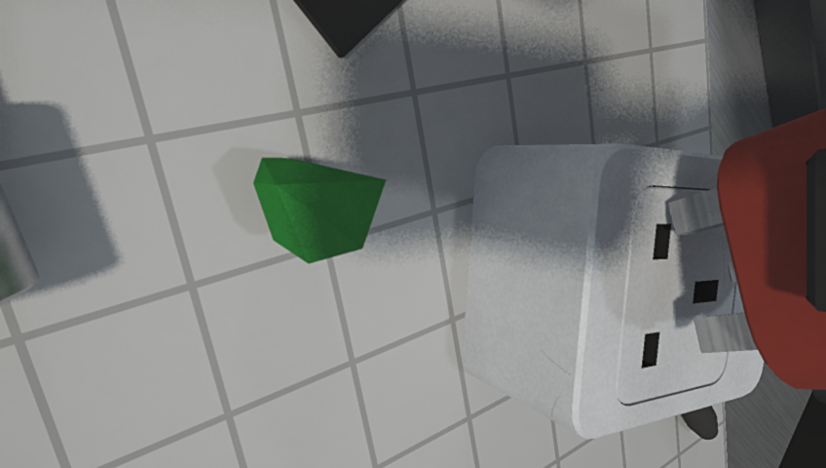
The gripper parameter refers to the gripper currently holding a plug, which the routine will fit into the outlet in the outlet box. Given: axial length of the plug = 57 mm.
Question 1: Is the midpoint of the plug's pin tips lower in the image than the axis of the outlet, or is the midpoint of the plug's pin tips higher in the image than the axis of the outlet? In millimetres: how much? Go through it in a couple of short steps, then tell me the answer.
Tip at [717, 273], outlet at [685, 293]
Gap along the axis ≈ 6.6 mm
Pushed straight in, it lands at [687, 268]
Its miss has a component of 25.3 px up in the image
Scale that way ≈ 4.81 px/mm
Offset = 25.3 / 4.81 = 5.3 mm
Answer: 5.3 mm higher

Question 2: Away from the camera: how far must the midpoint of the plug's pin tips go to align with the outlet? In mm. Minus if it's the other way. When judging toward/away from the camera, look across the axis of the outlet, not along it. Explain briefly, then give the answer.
Tip at [717, 273], outlet at [685, 293]
Gap along the axis ≈ 6.6 mm
Pushed straight in, it lands at [687, 268]
Its miss has a component of 3.3 px closer to the camera
Scale that way ≈ 2.82 px/mm
Offset = 3.3 / 2.82 = 1.2 mm
Answer: 1.2

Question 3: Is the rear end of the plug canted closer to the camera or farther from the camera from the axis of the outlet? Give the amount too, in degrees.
4 deg closer

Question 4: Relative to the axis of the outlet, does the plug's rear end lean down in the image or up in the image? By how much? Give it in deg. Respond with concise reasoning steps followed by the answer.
Tip at [717, 273]
10 mm back along its center line: [769, 264]
If it were straight, that would be at [770, 283]
The difference has a component of 18.7 px up in the image
At about 5.48 px/mm, that's 18.7 / 5.48 = 3.4 mm
Its rear end leans asin(3.4 / 10) = 20° that way, so its tip points down in the image
Answer: 20 deg up

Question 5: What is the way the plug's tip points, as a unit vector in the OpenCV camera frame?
[-0.51, 0.23, 0.83]

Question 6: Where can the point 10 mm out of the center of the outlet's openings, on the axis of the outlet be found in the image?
[732, 304]

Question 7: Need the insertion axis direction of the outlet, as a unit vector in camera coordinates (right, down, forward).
[-0.53, -0.12, 0.84]

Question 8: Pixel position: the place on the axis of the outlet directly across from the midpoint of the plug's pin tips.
[715, 300]

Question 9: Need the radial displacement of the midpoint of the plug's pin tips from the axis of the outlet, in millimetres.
5.4
